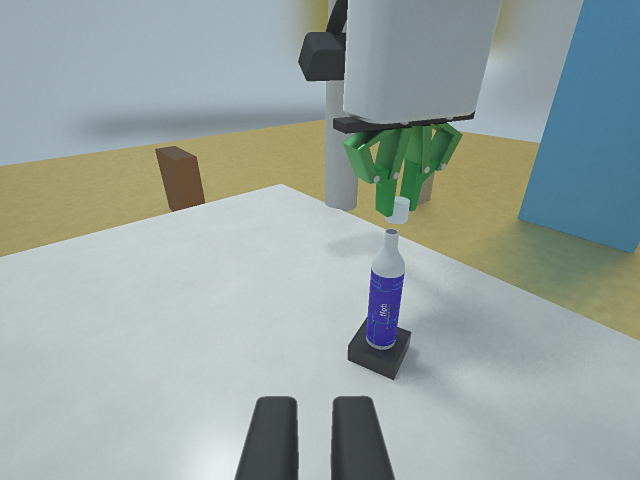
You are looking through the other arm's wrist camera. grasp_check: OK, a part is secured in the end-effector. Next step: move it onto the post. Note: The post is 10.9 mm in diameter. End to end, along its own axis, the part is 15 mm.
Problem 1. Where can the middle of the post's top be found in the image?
(391, 231)
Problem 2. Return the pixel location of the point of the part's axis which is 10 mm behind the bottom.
(397, 206)
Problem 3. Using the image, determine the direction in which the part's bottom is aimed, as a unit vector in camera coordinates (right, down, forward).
[0.01, 0.88, 0.48]
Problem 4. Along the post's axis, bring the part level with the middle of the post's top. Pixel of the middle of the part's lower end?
(394, 233)
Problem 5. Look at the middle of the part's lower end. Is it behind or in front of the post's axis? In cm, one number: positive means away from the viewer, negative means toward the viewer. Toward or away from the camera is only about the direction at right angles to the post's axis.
-0.22
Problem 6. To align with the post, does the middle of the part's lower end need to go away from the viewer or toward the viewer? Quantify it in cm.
away, 0.22 cm
